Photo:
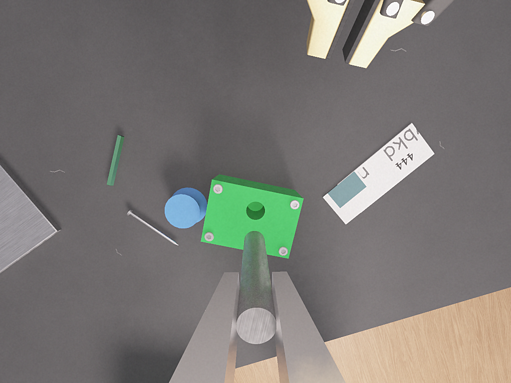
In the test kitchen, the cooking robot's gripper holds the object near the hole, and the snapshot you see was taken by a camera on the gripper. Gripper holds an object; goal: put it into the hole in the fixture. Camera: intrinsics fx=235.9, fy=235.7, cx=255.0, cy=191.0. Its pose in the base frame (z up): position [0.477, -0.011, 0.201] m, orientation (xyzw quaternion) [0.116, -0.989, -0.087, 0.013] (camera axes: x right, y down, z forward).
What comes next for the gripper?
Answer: Shift the object 1.0 mm to the right and 8.9 mm nearer to the camera. Then slide it straight in.
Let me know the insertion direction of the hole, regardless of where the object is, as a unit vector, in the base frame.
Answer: [0.00, 0.00, -1.00]
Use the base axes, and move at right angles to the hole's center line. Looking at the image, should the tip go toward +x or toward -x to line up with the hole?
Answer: +x
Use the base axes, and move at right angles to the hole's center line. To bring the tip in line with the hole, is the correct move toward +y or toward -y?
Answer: -y
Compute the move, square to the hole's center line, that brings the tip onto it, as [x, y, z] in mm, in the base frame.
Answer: [1.2, -8.9, 0.0]
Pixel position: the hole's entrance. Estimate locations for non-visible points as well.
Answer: (255, 210)
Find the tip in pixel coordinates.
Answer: (254, 240)
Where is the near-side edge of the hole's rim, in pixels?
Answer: (255, 201)
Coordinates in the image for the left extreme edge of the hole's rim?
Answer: (246, 210)
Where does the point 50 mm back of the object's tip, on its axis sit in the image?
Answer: (255, 289)
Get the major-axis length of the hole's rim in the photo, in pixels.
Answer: 19 px
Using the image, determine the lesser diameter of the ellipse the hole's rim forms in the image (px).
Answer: 18 px
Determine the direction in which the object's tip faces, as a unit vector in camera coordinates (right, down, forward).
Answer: [-0.01, -0.16, 0.99]
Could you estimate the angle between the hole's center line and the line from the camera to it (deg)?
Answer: 15°
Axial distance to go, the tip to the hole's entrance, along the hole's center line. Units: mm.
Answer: Can't tell exactly from nearly end-on: roughly 22 to 40 mm. A side view would help.
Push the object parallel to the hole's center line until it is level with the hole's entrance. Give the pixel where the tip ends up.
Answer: (254, 222)
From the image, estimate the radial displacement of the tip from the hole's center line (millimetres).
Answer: 9.0 mm
